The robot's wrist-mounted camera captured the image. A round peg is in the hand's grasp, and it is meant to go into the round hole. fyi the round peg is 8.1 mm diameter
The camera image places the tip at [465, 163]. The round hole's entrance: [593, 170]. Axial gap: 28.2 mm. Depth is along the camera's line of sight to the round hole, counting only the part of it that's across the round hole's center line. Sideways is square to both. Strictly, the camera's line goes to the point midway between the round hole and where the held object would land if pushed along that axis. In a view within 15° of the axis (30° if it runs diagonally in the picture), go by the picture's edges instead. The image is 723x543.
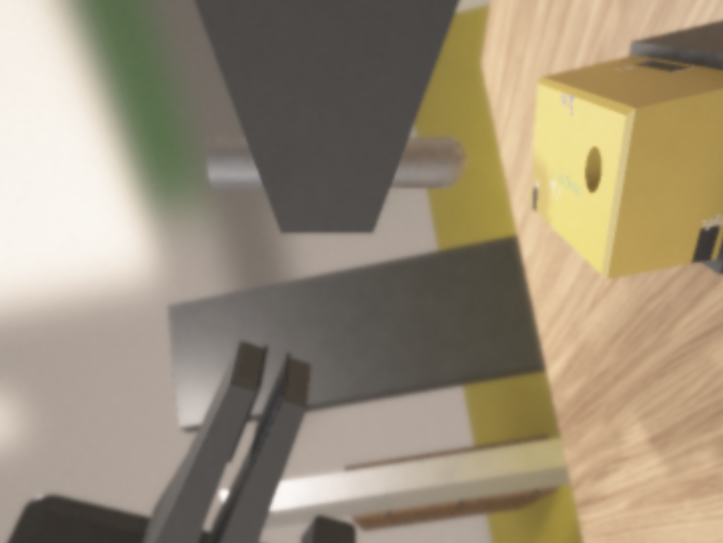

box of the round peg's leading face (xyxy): [463, 151, 468, 174]
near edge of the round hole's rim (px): [601, 169]
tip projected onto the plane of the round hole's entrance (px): [623, 128]
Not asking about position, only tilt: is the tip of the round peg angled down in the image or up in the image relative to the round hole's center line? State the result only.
down
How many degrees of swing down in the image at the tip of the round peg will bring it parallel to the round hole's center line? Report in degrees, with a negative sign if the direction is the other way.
-11
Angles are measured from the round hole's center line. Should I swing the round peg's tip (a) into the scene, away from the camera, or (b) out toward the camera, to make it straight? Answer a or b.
b
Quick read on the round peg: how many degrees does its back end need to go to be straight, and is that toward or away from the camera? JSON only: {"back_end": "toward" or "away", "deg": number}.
{"back_end": "away", "deg": 2}
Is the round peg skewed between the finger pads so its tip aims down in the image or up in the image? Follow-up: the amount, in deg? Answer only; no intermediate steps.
0°
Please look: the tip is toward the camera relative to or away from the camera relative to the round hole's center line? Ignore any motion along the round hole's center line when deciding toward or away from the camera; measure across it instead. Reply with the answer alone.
toward
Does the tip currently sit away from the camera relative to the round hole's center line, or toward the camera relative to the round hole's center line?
toward
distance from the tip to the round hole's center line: 14.1 mm
